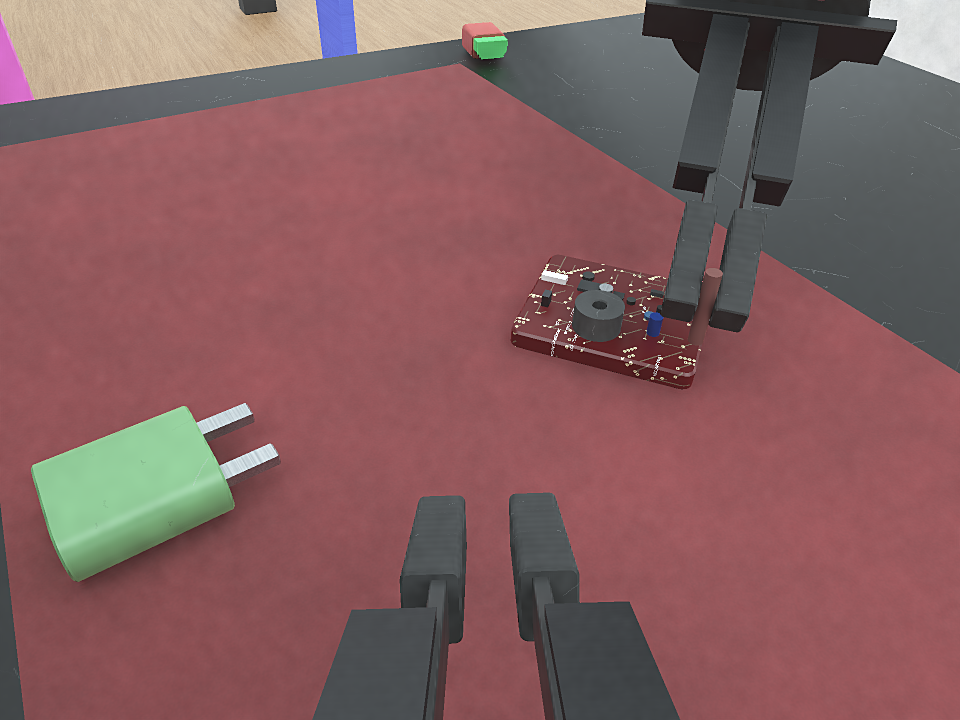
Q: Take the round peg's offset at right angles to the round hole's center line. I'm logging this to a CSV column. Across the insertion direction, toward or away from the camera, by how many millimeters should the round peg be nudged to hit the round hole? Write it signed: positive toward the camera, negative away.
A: -25
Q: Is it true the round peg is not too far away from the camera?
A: Yes
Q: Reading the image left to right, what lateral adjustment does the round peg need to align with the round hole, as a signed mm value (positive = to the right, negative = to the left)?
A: -36 mm
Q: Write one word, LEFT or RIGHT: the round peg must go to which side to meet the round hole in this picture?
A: LEFT
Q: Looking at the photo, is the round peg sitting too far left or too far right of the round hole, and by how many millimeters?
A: Too far right, 36 mm
